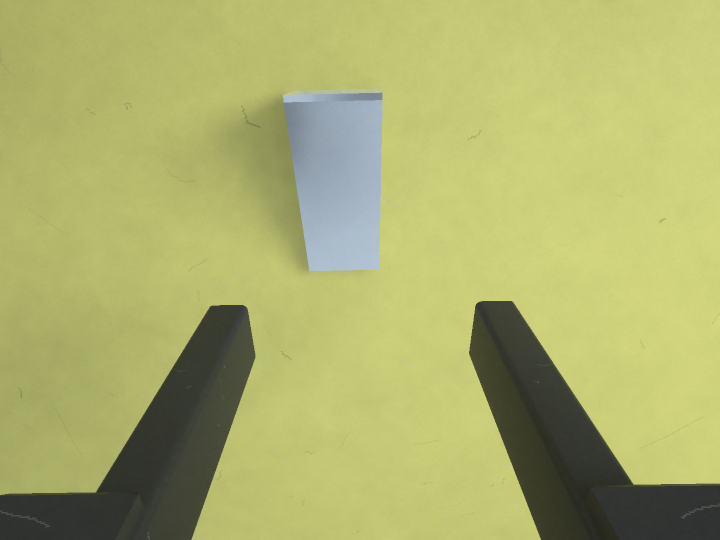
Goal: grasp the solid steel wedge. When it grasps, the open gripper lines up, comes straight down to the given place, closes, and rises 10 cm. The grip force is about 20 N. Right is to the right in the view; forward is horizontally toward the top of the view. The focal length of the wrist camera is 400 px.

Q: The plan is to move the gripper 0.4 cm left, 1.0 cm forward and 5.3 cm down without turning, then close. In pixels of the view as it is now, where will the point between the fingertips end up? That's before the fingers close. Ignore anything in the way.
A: [350, 230]

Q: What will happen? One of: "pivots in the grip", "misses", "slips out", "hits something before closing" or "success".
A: success

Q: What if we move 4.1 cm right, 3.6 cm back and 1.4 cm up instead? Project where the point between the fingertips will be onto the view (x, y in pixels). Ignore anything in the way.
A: [501, 460]

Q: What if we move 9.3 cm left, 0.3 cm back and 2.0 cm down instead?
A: [81, 303]
